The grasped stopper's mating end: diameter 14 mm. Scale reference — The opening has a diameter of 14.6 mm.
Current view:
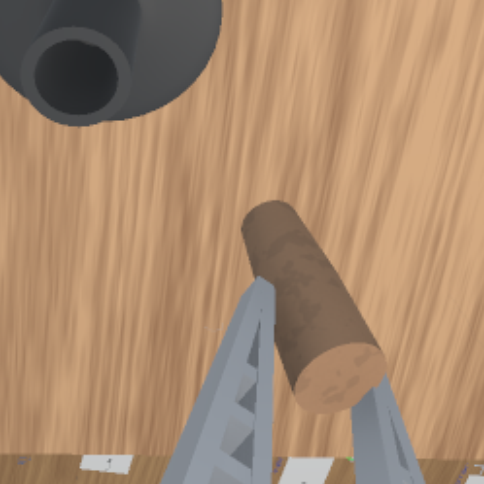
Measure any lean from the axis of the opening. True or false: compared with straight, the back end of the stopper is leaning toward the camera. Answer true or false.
false

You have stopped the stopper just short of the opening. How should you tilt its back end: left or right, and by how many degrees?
Left, 11°

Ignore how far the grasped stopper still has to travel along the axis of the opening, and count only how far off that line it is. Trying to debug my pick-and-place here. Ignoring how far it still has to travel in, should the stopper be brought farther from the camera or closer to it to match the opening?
Closer

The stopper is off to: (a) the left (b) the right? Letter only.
b

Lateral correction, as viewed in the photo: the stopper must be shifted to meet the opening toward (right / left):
Left

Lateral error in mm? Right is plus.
35 mm
